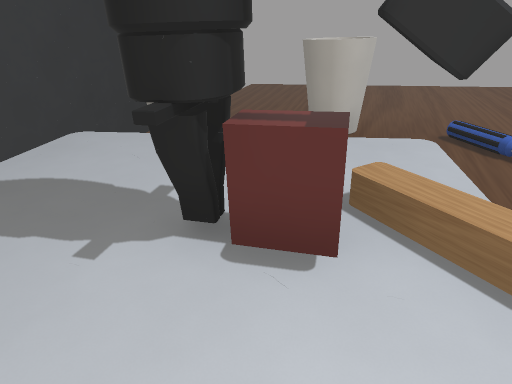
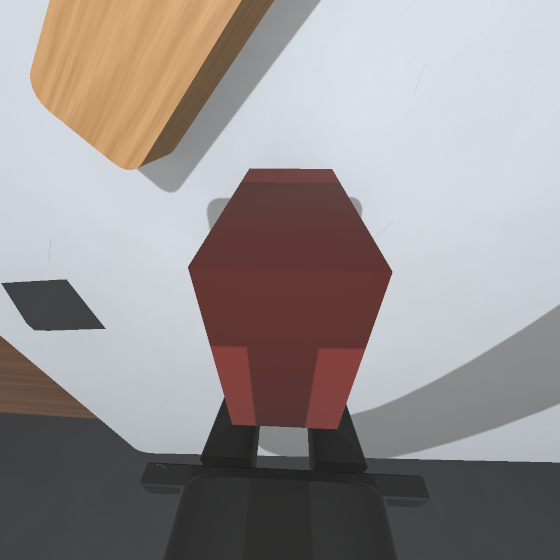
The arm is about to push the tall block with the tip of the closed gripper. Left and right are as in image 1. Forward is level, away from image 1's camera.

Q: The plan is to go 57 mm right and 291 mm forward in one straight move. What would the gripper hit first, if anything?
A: The plastic pyramid
